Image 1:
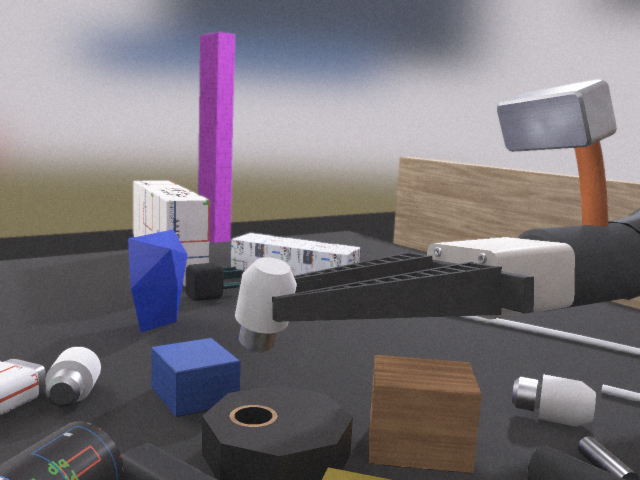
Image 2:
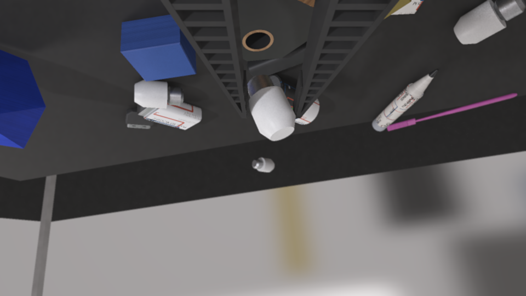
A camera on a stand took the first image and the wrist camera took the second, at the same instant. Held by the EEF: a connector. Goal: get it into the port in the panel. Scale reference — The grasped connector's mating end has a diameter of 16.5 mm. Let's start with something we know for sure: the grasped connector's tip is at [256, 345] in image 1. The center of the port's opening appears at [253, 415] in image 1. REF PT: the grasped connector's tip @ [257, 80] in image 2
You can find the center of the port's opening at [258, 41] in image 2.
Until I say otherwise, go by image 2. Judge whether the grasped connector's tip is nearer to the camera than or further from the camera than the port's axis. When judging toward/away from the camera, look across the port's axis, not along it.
Nearer

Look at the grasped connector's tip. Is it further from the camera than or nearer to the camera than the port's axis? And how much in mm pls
Nearer, 2.1 mm

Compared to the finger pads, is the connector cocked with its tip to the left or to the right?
Left

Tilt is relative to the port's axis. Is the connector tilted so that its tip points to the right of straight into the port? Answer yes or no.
no
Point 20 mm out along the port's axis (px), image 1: [254, 373]
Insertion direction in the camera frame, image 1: [-0.05, 0.98, 0.19]
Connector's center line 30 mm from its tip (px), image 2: [275, 119]
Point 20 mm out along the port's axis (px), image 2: [261, 66]
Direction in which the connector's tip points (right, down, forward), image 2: [-0.37, -0.86, 0.35]
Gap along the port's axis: 31.6 mm
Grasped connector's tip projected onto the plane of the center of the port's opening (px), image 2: [252, 39]
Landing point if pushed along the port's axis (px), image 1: [254, 411]

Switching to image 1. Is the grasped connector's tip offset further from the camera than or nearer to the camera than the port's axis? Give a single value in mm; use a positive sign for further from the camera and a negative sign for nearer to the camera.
4.4

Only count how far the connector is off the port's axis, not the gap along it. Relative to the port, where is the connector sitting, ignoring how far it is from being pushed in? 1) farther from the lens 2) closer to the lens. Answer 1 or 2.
1
